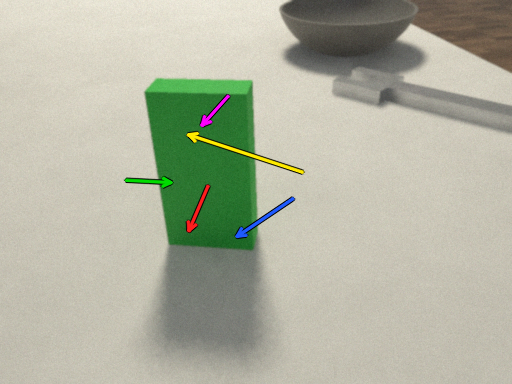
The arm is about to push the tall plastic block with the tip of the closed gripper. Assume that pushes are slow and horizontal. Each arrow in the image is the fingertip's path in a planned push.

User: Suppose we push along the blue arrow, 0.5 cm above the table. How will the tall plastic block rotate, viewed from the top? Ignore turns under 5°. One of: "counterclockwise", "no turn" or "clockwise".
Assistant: clockwise
